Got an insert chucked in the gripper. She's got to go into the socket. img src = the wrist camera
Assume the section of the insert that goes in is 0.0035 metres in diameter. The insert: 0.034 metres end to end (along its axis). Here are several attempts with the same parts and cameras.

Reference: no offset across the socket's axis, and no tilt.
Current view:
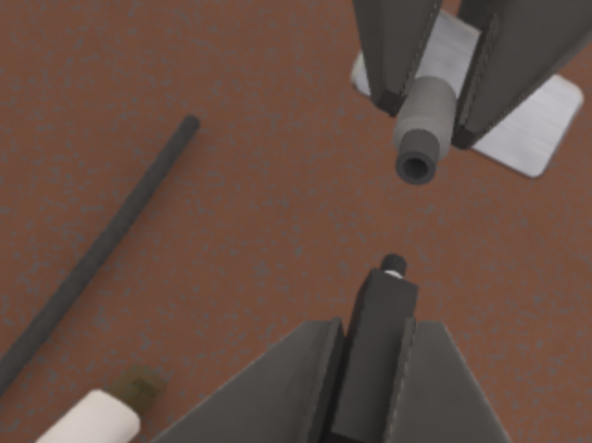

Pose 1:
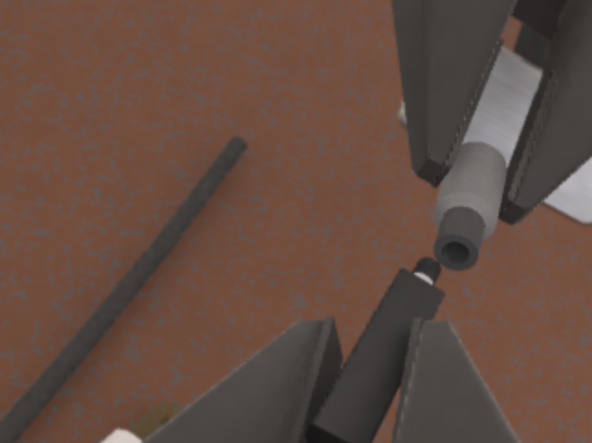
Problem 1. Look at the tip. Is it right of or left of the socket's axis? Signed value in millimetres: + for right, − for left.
-3.0

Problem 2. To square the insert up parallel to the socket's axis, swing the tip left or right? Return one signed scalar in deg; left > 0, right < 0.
8
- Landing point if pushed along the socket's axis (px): (433, 252)

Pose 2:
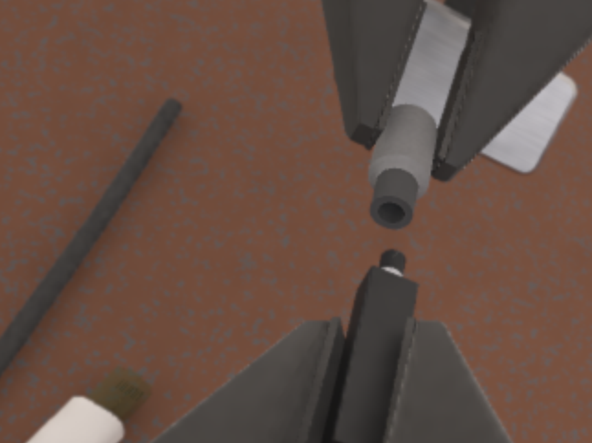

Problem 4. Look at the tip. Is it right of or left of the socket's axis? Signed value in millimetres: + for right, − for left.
1.6

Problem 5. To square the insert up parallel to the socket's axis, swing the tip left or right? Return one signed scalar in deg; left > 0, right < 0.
0

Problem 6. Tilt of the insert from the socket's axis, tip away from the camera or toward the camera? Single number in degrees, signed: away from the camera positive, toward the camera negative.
0
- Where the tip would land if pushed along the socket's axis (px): (404, 202)
